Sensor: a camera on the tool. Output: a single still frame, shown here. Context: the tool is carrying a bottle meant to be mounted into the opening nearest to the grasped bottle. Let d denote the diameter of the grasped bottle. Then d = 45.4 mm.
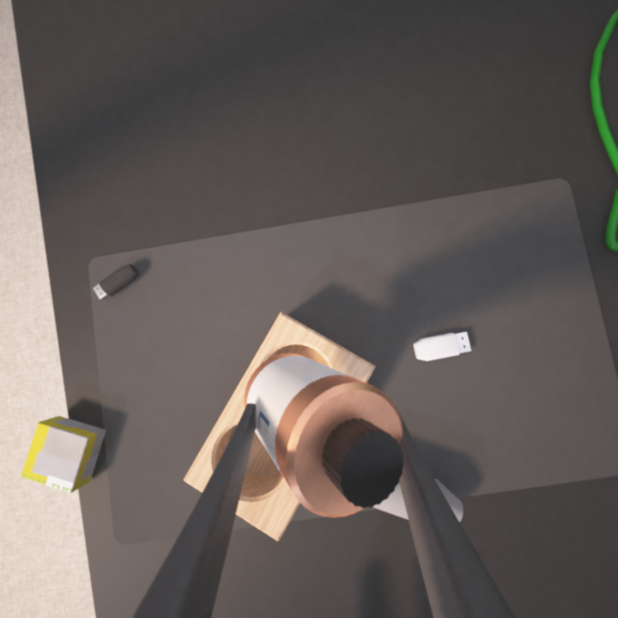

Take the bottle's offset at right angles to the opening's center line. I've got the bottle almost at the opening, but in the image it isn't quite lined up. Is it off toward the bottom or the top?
bottom
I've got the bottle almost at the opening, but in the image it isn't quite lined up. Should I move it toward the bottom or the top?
top
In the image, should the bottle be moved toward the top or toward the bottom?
Top
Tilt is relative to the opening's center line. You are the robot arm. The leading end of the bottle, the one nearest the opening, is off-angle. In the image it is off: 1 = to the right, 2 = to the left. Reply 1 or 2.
2
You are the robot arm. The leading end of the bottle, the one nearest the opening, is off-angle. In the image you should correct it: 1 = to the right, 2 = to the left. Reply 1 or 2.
1
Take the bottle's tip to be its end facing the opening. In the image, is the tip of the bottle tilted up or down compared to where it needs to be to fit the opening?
up
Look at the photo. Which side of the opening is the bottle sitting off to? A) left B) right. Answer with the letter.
A
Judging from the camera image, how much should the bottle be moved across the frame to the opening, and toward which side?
2.5 mm toward the right
